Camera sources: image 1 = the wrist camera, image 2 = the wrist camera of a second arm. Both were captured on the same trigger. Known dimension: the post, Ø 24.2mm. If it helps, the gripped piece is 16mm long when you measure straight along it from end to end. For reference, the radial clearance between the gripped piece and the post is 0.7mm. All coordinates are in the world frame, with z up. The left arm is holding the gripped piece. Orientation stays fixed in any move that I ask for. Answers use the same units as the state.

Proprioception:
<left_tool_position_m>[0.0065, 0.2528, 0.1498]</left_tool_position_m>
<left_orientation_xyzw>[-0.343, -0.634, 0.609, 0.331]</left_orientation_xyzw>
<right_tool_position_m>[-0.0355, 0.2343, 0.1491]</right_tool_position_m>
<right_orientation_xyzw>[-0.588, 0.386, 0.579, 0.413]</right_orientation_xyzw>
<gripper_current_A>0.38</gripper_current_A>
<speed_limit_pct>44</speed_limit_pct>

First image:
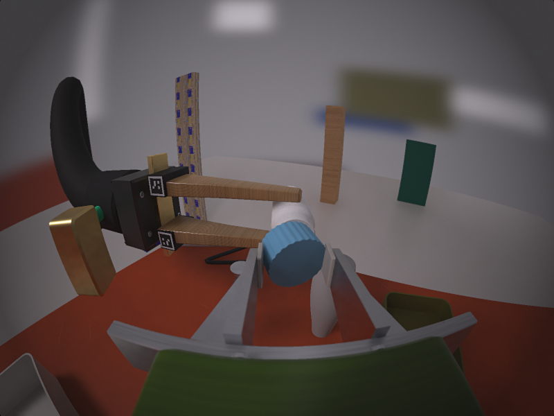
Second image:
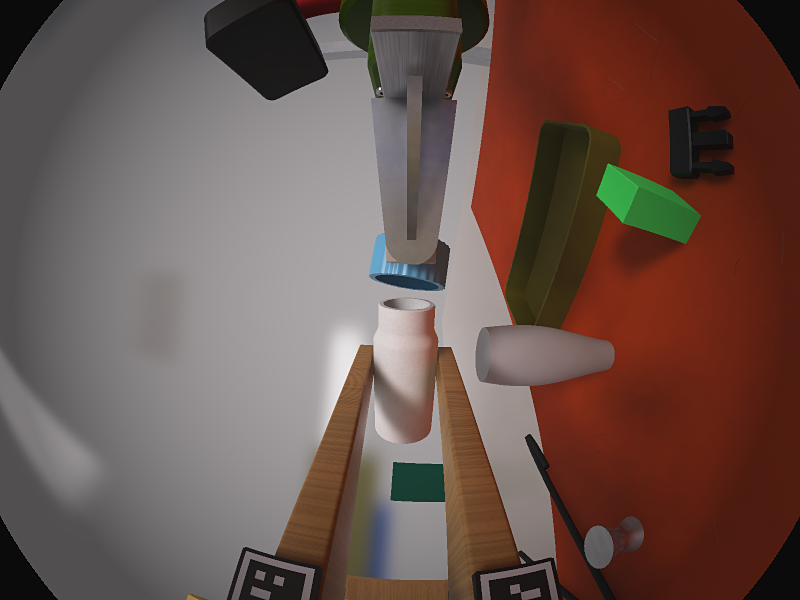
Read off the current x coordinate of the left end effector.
0.0065
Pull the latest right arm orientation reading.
[-0.588, 0.386, 0.579, 0.413]
